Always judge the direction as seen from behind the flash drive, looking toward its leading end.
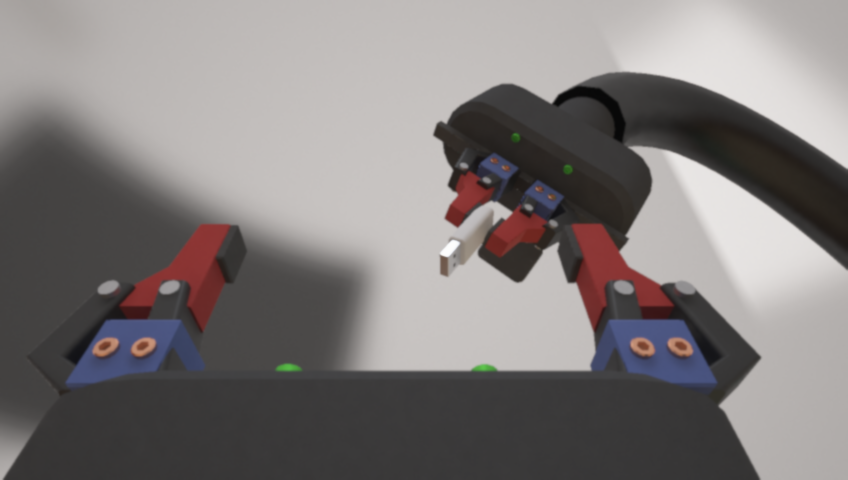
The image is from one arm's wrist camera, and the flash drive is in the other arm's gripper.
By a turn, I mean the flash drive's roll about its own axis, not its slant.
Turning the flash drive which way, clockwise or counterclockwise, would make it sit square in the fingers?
counterclockwise
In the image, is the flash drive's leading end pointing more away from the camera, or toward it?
toward
